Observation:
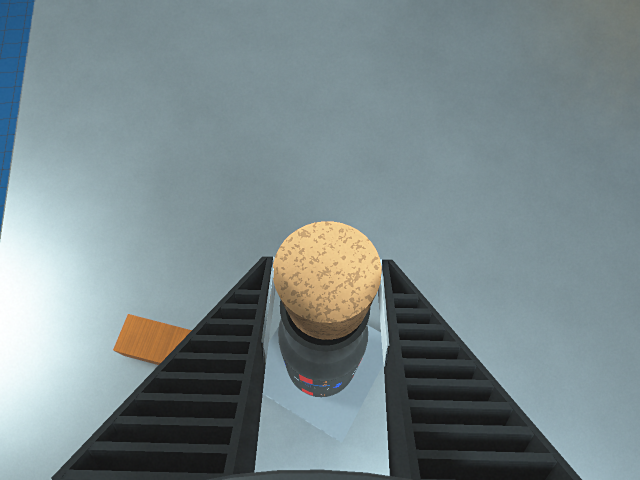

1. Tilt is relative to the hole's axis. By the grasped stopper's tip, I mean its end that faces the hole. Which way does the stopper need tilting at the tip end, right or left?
Left

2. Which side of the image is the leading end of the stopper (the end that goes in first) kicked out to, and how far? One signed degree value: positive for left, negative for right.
-1.6°

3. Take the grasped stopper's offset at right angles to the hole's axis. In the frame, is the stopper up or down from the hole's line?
It's down from the line in the frame.

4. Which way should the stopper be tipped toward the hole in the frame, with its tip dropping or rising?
rising
